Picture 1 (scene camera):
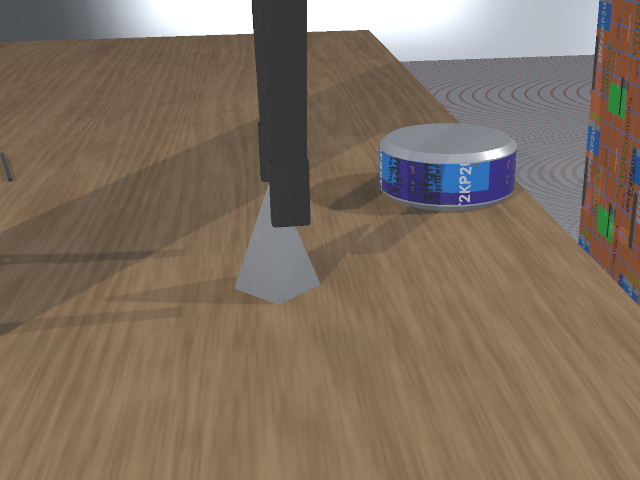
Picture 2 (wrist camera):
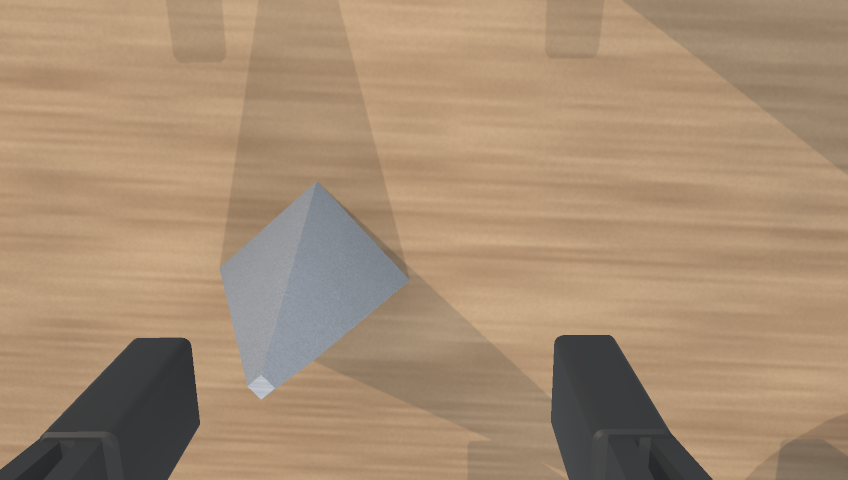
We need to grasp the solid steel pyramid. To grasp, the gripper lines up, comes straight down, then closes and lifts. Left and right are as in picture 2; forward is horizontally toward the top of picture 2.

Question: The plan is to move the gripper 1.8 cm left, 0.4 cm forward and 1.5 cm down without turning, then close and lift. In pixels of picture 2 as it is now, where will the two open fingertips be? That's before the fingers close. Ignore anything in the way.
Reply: [123, 324] and [442, 322]

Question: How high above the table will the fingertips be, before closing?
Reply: 2.4 cm

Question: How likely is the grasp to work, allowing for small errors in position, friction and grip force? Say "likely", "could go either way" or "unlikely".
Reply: likely
